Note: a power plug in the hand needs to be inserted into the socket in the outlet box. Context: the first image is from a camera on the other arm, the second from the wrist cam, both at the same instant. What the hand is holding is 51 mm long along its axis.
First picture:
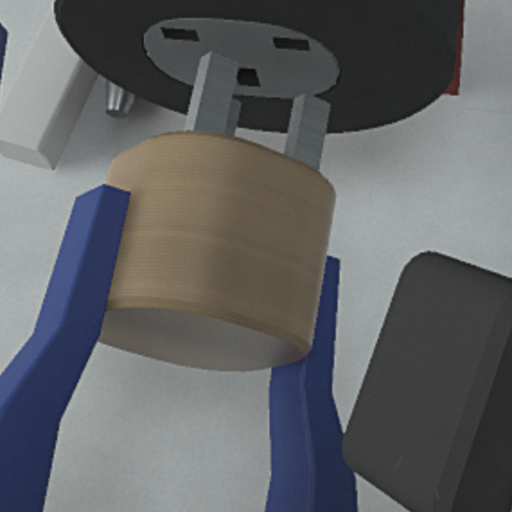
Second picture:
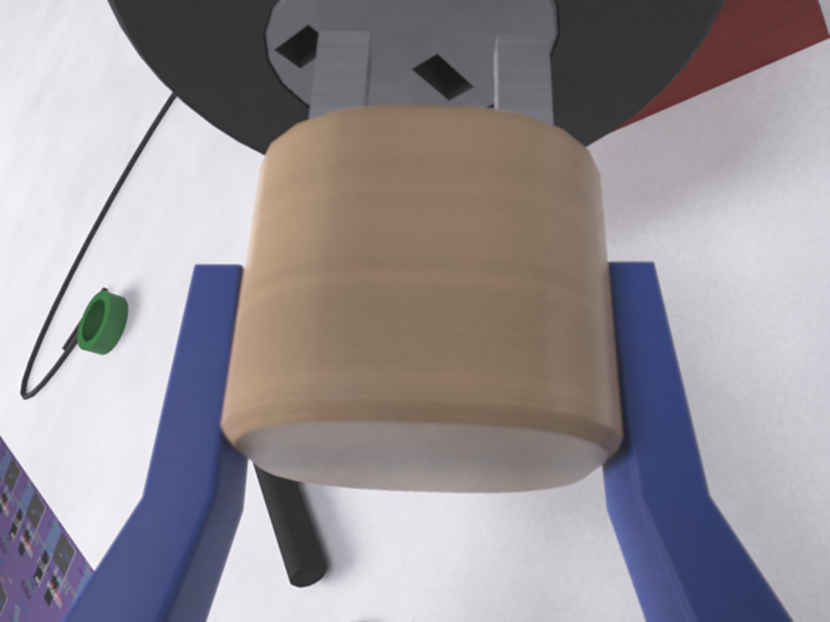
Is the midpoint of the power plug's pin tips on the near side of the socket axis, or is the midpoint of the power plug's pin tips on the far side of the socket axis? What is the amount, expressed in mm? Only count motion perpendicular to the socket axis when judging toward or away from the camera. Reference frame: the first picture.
4.4 mm to the far side
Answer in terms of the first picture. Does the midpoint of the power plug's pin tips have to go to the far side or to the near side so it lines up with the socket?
near side
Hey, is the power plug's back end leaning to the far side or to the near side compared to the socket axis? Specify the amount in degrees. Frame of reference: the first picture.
0.8 deg to the near side
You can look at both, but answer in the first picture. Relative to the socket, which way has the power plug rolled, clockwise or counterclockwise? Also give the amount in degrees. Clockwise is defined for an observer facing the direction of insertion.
39.5 deg clockwise
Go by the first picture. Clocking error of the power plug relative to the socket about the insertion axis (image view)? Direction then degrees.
CW 39.5 deg
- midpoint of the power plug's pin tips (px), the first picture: [242, 92]
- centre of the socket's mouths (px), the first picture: [242, 60]
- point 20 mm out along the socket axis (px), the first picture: [225, 152]
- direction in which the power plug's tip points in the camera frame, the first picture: [0.11, -0.87, 0.48]
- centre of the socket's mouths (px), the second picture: [409, 48]
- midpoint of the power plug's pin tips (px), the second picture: [432, 93]
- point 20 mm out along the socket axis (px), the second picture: [408, 170]
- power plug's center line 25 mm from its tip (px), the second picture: [427, 252]
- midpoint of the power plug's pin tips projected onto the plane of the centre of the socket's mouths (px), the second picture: [432, 66]
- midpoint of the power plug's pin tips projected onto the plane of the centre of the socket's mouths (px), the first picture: [246, 71]
